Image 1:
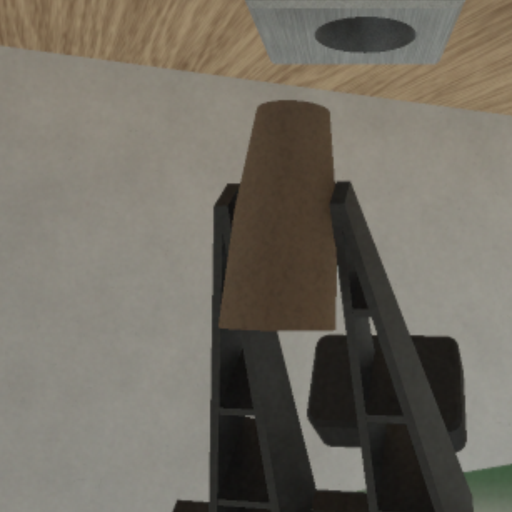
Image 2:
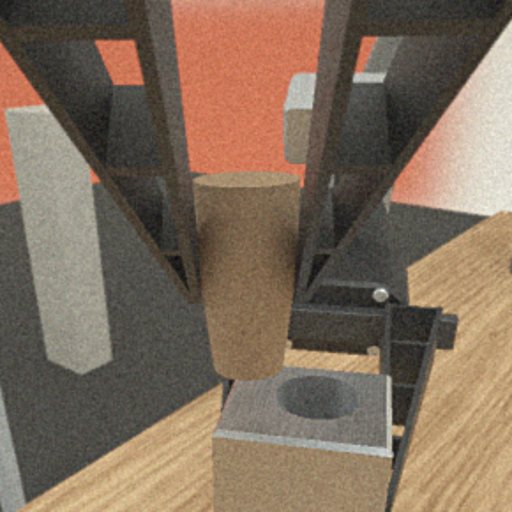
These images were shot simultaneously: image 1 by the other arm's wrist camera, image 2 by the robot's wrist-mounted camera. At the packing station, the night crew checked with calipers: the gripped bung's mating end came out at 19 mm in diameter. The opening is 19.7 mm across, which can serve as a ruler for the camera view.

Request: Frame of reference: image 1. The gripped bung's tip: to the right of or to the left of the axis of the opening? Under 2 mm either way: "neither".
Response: left

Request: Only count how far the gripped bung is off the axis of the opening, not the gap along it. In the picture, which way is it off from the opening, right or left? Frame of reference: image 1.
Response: left

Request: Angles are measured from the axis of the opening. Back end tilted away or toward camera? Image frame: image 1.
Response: toward

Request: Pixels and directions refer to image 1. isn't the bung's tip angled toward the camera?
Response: no

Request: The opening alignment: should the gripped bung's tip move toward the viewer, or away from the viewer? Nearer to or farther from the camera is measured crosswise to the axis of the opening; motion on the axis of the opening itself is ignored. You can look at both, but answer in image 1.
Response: toward

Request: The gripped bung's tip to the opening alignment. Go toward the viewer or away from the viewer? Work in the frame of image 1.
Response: toward

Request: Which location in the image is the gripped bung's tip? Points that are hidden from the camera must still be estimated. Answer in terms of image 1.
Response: [293, 111]

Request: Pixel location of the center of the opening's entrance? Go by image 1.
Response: [365, 36]

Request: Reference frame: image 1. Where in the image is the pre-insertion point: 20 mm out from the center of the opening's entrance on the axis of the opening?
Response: [366, 140]

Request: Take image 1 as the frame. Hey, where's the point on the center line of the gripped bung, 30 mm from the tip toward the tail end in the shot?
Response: [281, 274]

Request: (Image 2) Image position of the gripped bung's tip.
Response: [248, 365]

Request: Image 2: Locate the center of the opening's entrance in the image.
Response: [317, 396]

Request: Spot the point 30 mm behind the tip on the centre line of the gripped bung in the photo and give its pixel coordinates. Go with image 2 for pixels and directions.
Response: [247, 224]

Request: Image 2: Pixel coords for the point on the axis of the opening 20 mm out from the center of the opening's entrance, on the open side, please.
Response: [322, 317]

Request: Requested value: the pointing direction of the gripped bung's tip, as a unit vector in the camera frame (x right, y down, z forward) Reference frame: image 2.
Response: [0.02, 0.90, 0.43]

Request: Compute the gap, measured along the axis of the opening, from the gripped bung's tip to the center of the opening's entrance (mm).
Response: 12.3 mm

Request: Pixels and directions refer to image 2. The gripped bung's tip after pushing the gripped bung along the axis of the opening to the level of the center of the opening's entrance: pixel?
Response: [248, 413]

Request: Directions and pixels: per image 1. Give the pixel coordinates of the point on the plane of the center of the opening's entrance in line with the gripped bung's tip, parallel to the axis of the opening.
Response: [295, 53]

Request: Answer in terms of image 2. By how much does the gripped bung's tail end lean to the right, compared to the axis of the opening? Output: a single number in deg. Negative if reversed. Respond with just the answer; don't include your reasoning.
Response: -1
